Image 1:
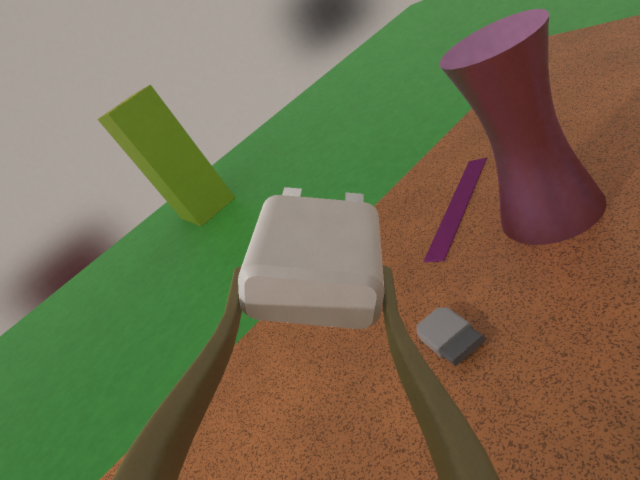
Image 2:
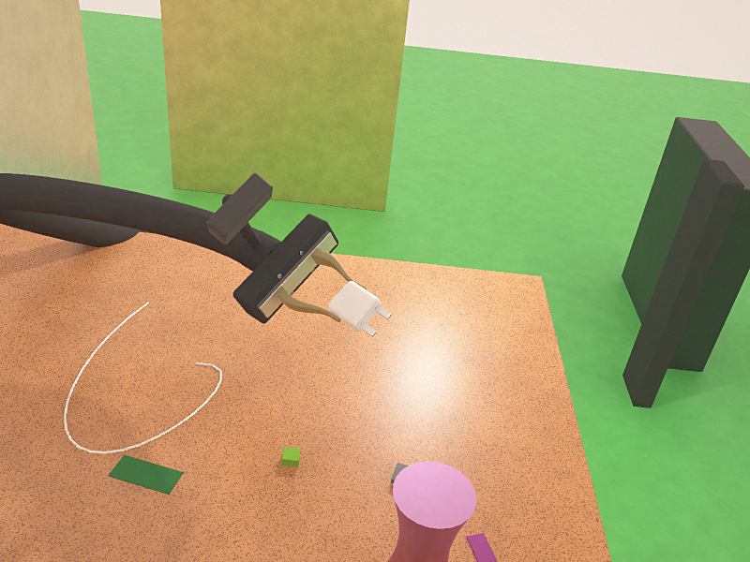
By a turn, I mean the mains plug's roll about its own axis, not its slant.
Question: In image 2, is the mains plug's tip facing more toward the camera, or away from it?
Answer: toward
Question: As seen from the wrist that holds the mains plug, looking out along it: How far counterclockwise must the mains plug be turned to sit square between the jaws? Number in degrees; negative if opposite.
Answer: 4
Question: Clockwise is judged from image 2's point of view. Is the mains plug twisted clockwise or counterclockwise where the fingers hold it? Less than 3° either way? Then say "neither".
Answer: counterclockwise
